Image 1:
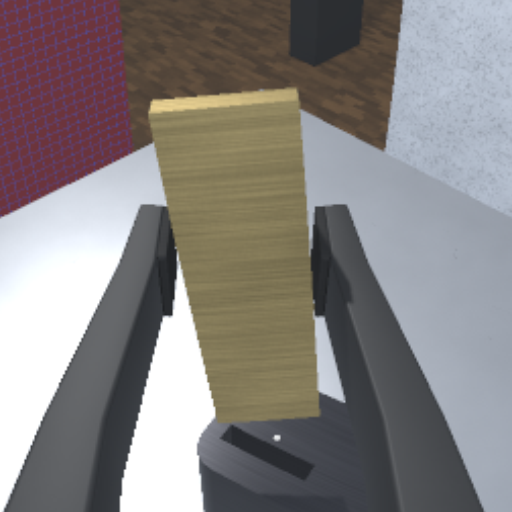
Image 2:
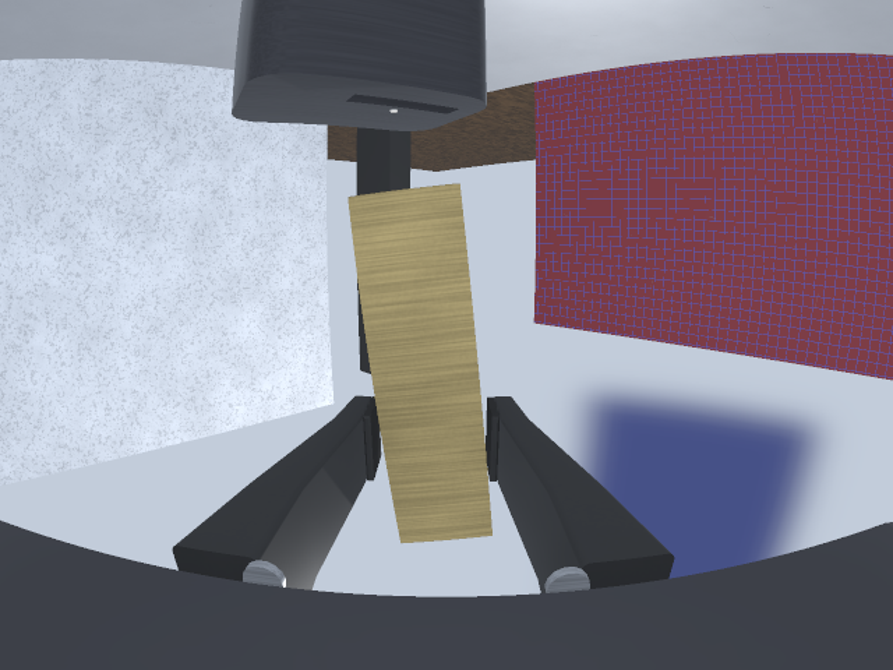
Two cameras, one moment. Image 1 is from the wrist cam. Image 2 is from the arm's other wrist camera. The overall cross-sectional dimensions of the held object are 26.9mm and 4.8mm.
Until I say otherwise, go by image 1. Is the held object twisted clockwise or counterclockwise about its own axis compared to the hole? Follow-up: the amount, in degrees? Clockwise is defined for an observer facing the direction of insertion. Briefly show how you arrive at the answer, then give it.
Across its leading end, its midline runs from (218, 416) to (319, 409)
Matched to the hole, that would run from (226, 395) to (313, 431)
So it's rolled about 32° counterclockwise
Answer: Counterclockwise, 32°
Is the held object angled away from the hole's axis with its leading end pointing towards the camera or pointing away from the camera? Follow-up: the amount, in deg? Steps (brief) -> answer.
Leading end at (268, 413)
50 mm back along its center line: (249, 286)
If it were straight, that would be at (274, 289)
The difference has a component of 3.3 px away from the camera
At about 3.31 px/mm, that's 3.3 / 3.31 = 1.0 mm
Its tail end leans asin(1.0 / 50) = 1° that way, so its leading end points towards the camera
Answer: Towards, 1°
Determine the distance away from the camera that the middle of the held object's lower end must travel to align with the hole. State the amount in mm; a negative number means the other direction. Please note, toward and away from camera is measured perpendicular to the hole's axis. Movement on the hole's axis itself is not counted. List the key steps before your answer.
Image 1: leading end at (268, 413), hole at (266, 452)
Image 2: leading end at (404, 190), hole at (404, 104)
Let g be the gap along the axis, d the offset away from image 1's camera, and s the offset to the right in image 1
s ≈ -0.1 mm
In image 1 it looks 10.7 mm out along the axis: 0.5 g + 0.87 d = 10.7
In image 2 it looks 20.9 mm out along the axis: 0.96 g + 0.28 d + 0.01 s = 20.9
Solving: g = 21.8 mm, d = -0.3 mm
Answer: 0.3
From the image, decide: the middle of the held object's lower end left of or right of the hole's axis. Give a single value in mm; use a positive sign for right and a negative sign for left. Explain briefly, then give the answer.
Leading end at (268, 413), hole at (266, 452)
Gap along the axis ≈ 21.8 mm
Pushed straight in, it lands at (266, 452)
Its miss has a component of 0.3 px left
Scale that way ≈ 3.47 px/mm
Offset = 0.3 / 3.47 = 0.1 mm
Answer: -0.1
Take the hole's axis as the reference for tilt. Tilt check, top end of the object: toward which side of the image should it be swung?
Right
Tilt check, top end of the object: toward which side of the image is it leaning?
Left
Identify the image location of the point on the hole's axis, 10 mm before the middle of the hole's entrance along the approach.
(267, 435)
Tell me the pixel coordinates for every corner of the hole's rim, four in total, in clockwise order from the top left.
(231, 424), (315, 465), (304, 481), (219, 438)
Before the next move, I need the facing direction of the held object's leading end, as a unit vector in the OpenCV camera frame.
[0.11, 0.87, 0.47]
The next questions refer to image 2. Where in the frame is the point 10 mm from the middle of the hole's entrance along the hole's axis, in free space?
(404, 142)
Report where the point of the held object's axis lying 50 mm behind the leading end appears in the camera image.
(427, 387)
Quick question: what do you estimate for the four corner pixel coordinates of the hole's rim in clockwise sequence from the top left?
(345, 101), (354, 94), (459, 108), (447, 114)
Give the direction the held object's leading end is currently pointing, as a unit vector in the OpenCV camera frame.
[-0.11, -0.97, -0.22]
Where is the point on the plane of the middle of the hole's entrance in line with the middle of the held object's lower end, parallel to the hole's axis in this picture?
(404, 104)
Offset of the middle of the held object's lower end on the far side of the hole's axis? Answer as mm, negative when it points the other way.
-0.1
